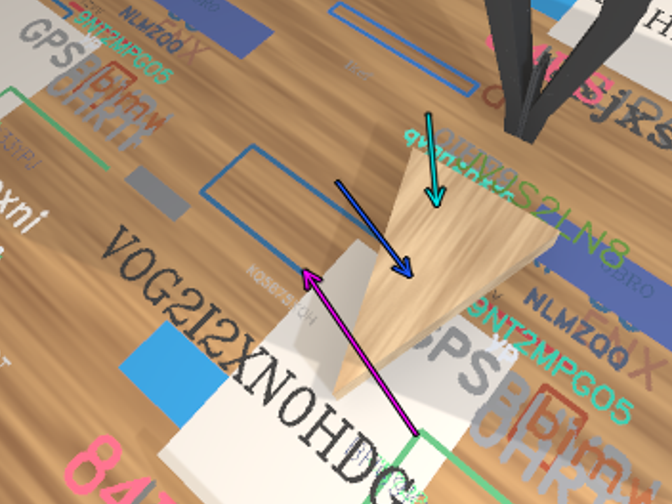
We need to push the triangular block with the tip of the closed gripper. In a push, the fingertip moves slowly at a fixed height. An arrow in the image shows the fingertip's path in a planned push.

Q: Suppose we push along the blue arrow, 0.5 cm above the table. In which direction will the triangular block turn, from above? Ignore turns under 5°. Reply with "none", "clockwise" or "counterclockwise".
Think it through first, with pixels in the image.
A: The push goes from (337, 182) to (409, 275).
In the image, it goes mostly down.
The center of mass is at (438, 255).
The push's line passes left of the center of mass.
Pushing down, left of the center of mass, turns it counterclockwise.
Answer: counterclockwise
